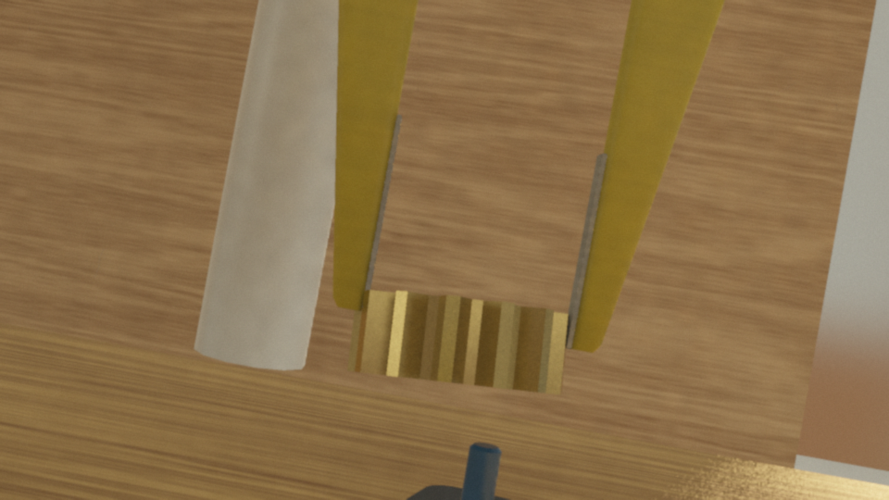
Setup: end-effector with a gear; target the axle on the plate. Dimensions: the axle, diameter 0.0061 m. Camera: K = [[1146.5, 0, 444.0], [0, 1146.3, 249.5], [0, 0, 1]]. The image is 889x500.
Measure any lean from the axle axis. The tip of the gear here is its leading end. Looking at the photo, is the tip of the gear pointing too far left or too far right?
It's pointing too far right.
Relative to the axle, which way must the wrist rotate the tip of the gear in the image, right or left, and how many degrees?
Left, 3 degrees
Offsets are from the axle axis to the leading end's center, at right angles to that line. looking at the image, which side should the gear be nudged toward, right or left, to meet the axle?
right
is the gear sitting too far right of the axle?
no
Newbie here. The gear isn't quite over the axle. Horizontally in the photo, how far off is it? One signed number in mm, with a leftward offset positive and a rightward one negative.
+7.7 mm
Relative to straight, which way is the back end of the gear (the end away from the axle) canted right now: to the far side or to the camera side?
Far side
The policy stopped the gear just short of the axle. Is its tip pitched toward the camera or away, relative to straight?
Its tip is pitched toward the camera.
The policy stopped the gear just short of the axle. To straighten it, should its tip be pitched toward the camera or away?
Its tip should be pitched away from the camera.
